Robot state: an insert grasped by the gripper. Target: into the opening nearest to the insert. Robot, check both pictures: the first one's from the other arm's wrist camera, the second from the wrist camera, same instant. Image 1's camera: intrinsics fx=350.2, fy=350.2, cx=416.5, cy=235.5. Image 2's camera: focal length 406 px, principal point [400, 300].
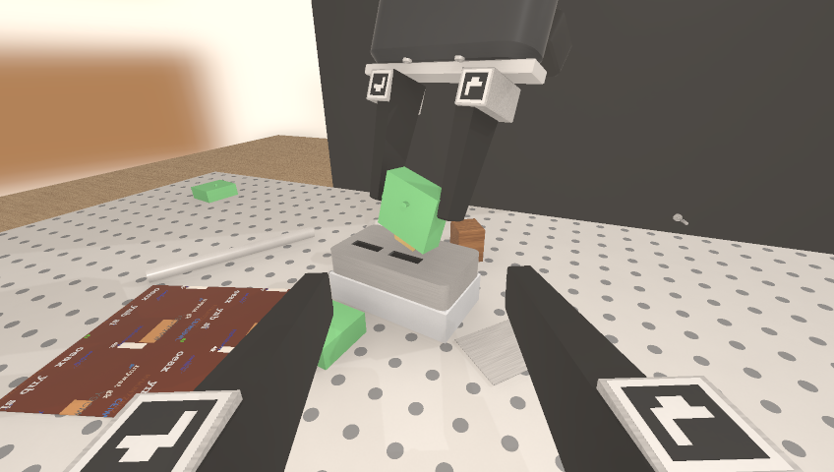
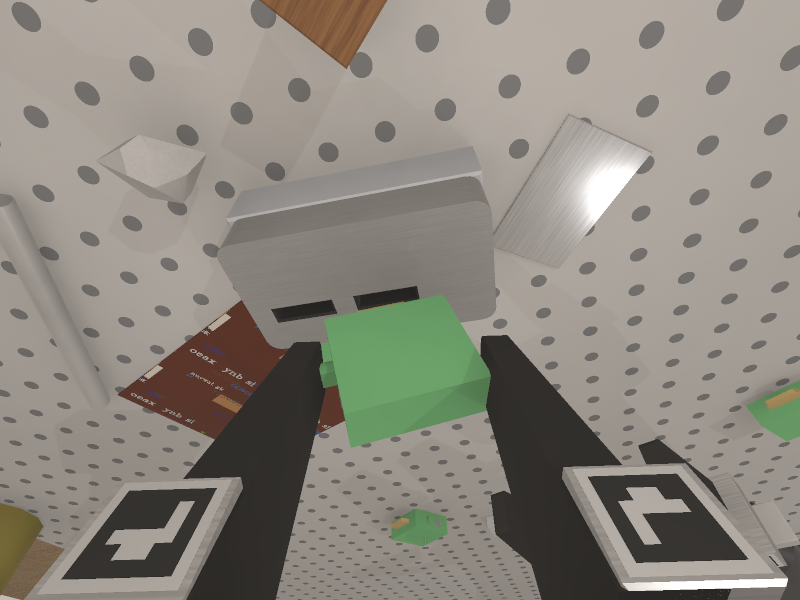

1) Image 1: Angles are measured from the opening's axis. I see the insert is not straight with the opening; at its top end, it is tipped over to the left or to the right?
It is tipped to the right.
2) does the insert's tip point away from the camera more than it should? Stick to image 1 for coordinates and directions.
yes
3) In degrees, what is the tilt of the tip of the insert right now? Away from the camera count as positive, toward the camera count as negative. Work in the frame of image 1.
+8.5°
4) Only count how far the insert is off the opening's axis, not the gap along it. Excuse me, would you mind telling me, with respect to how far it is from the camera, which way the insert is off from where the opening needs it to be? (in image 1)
Too far from the camera
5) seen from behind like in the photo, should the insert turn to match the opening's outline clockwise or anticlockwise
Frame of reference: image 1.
anticlockwise
